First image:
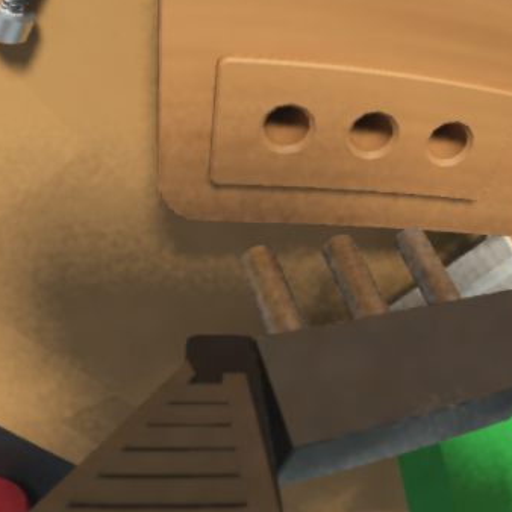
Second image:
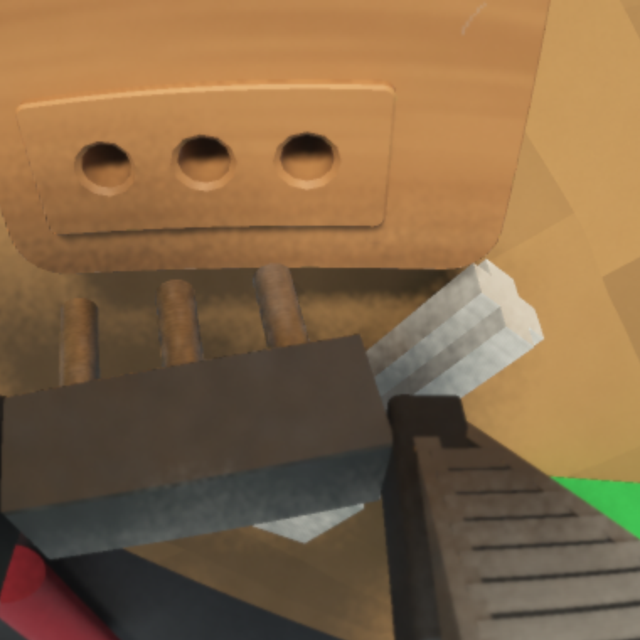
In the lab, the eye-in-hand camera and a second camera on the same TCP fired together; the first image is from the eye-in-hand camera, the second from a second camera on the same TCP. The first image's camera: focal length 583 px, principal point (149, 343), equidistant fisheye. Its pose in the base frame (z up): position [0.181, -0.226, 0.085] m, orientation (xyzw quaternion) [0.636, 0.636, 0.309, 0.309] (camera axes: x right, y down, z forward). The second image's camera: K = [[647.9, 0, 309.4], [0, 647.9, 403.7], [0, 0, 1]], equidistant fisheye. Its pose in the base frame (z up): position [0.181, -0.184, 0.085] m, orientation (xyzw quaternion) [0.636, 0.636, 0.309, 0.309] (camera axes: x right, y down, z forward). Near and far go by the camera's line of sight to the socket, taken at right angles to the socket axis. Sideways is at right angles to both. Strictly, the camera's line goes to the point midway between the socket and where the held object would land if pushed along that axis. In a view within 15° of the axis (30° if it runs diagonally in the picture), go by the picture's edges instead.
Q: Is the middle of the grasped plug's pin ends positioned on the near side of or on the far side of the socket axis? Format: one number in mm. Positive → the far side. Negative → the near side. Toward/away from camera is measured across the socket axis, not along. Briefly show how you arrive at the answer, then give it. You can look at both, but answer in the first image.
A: The first image: leading end at (337, 246), socket at (373, 135)
The second image: leading end at (174, 293), socket at (203, 163)
Let g be the gap along the axis, d the offset away from the first image's camera, and s the offset to the right in the first image
s ≈ -10.6 mm
In the first image it looks 11.1 mm out along the axis: 0.6 g + 0.8 d + 0.09 s = 11.1
In the second image it looks 0.2 mm across the axis (right is positive): 0.76 d + 0.65 s = 0.2
Solving: g = 7.7 mm, d = 9.3 mm
Final answer: 9.3
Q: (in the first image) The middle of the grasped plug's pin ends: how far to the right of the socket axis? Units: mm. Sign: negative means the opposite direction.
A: -10.6
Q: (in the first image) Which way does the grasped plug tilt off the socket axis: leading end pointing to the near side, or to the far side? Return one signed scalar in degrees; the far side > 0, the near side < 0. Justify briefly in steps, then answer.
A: Leading end at (337, 246)
20 mm back along its center line: (397, 370)
If it were straight, that would be at (372, 363)
The difference has a component of 18.7 px to the far side
At about 4.53 px/mm, that's 18.7 / 4.53 = 4.1 mm
Its back end leans asin(4.1 / 20) = 12° that way, so its leading end points to the near side
Final answer: -12
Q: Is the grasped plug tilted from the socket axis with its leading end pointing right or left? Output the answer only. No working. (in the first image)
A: left
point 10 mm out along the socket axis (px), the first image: (395, 179)
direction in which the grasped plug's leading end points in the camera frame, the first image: [-0.21, -0.83, 0.51]
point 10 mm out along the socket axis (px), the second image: (191, 211)
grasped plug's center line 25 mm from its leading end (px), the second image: (199, 477)
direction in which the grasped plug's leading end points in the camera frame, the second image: [-0.21, -0.83, 0.51]
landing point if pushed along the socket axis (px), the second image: (183, 254)
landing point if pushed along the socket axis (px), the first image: (325, 211)
